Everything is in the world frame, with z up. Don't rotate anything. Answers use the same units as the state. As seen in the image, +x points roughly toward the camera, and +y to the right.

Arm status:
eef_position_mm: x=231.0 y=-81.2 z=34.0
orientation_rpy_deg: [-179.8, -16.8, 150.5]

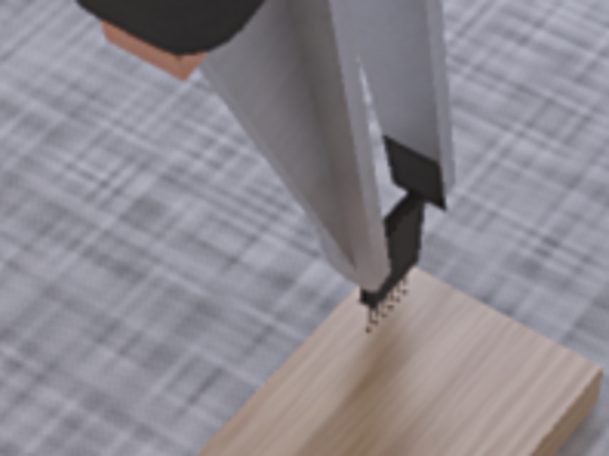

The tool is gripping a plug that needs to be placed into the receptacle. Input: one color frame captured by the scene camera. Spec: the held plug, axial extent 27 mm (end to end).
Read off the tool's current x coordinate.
231.0
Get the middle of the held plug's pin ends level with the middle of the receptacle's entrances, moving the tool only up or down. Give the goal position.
x=231.0 y=-81.2 z=31.8
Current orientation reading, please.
[-179.8, -16.8, 150.5]
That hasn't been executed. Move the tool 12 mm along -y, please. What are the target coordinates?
x=231.0 y=-93.2 z=34.0
